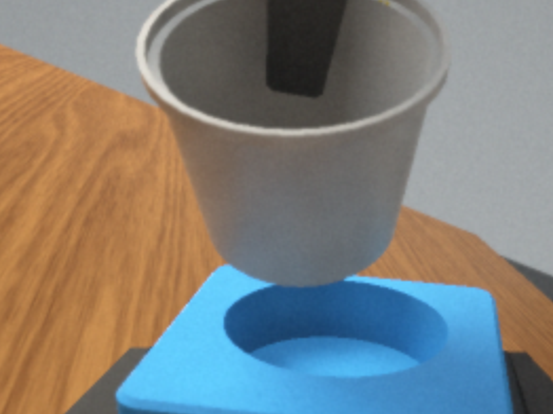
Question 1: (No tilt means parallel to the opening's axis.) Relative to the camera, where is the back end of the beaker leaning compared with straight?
Toward the camera
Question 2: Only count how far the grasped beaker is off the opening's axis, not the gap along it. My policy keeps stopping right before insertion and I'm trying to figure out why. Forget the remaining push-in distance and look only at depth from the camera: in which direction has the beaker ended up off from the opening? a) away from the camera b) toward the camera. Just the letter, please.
a
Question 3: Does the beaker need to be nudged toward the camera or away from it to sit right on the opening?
Toward it
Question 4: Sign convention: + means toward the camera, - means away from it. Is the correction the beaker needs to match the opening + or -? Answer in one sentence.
The correction is +.
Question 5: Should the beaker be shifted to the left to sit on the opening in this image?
No
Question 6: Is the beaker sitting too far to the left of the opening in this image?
Yes
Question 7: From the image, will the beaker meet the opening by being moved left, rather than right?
No
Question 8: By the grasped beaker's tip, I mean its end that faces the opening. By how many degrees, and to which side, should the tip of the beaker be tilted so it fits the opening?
2° to the left
